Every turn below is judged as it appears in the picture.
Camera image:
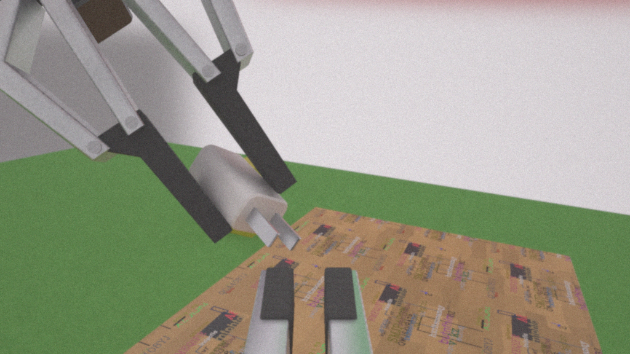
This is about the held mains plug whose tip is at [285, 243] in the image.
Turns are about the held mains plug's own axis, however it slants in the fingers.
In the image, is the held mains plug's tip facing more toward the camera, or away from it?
toward
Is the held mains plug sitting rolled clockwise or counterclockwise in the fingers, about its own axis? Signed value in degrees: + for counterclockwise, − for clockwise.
27.9
